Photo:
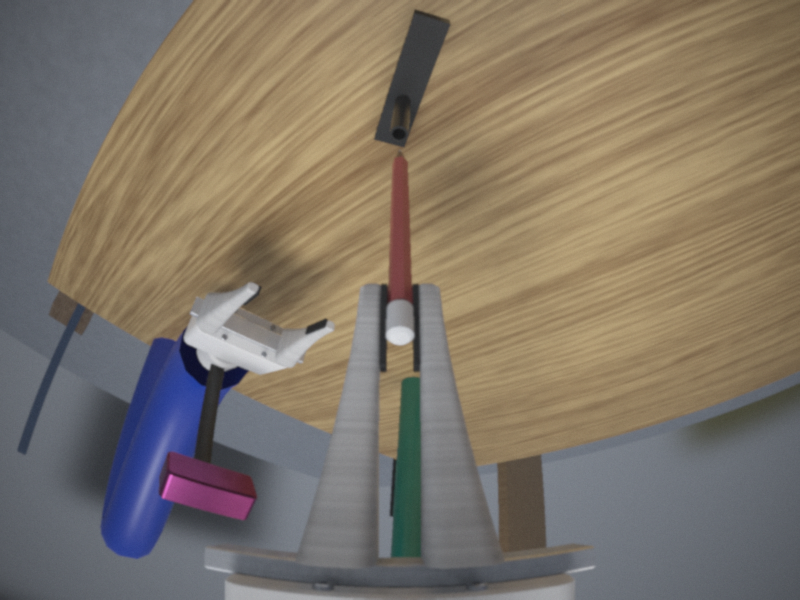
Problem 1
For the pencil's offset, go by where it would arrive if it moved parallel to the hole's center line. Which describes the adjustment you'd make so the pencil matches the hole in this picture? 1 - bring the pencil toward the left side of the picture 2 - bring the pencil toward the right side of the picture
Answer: 1
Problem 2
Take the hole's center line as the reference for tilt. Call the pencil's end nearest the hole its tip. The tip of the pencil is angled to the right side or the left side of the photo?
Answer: It is angled to the left side.
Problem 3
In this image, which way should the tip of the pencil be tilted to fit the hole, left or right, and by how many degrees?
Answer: Right, 2 degrees
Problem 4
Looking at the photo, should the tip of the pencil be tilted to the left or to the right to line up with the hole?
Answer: To the right.
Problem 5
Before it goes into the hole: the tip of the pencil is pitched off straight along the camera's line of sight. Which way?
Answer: Away from the lens
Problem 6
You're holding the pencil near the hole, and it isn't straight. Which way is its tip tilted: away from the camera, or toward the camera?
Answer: away
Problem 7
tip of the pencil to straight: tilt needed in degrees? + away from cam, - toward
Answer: -8°
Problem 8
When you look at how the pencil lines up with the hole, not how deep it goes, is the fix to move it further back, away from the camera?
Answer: Yes
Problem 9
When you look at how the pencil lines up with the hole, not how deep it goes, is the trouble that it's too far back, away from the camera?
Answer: No
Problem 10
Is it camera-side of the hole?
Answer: Yes.
